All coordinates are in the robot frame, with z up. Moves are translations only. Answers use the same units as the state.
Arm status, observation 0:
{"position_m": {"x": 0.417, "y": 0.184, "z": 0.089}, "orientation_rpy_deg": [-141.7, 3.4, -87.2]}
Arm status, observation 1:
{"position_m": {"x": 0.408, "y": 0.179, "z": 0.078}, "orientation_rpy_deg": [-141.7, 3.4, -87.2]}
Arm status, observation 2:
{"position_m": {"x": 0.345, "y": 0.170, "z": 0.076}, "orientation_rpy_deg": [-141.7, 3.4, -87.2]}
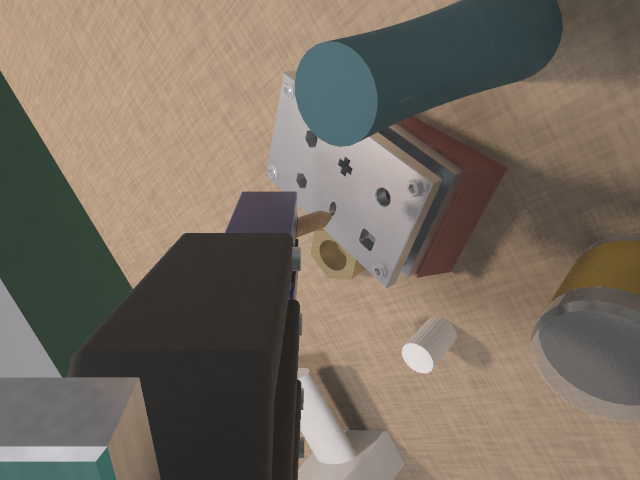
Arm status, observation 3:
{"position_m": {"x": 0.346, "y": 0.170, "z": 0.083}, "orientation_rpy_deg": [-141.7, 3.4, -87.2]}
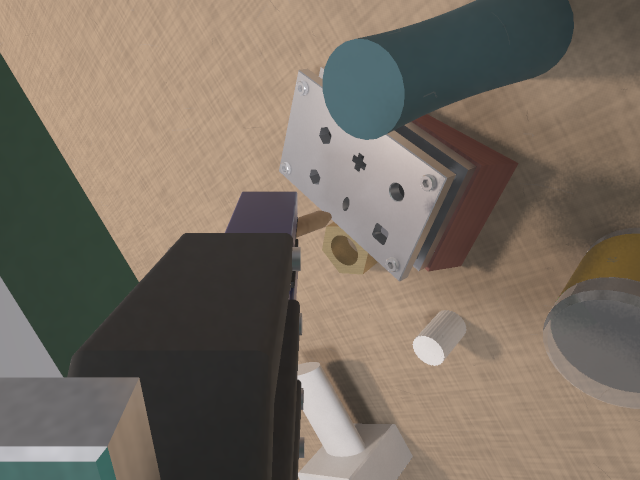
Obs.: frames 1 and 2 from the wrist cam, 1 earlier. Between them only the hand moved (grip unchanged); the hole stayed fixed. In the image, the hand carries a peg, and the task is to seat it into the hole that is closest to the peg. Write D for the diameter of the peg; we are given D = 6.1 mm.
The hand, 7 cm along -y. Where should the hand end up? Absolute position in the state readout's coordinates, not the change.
{"x": 0.346, "y": 0.100, "z": 0.083}
